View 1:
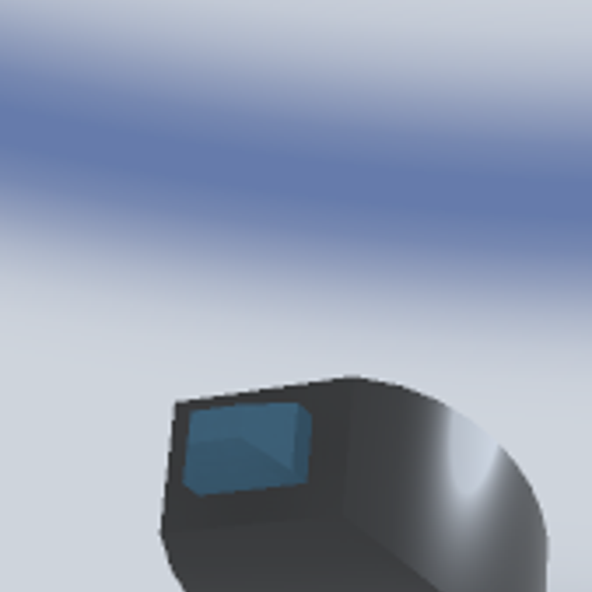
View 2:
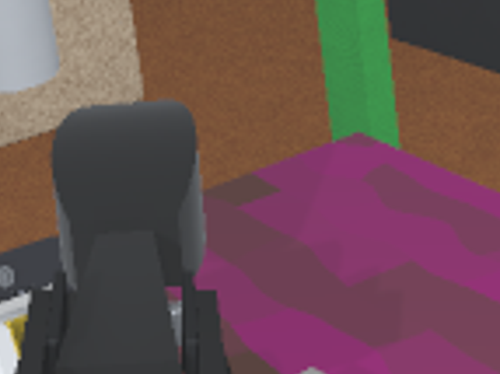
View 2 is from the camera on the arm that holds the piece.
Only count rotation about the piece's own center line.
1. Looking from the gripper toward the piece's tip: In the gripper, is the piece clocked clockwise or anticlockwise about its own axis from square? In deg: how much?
anticlockwise, 5°
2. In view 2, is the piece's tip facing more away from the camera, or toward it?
away
